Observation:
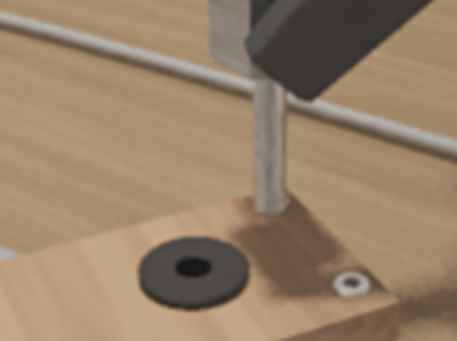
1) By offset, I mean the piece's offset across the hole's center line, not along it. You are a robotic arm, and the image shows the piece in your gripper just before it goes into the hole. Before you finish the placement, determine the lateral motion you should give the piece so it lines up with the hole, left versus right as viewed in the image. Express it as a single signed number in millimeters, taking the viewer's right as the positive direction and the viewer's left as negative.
-12.3 mm
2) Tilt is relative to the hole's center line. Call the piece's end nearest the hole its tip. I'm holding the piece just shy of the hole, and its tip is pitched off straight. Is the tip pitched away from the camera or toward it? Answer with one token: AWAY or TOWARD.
TOWARD
